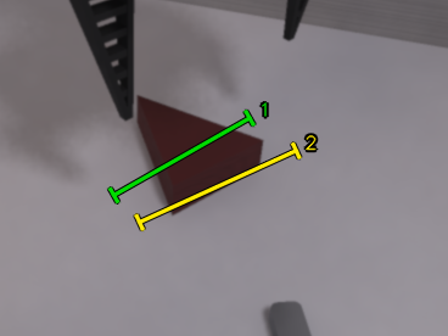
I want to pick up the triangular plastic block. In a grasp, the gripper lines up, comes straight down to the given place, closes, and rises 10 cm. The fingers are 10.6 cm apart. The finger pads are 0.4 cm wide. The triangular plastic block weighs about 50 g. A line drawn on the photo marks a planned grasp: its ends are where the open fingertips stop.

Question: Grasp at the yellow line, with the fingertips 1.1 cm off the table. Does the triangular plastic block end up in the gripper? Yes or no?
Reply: No
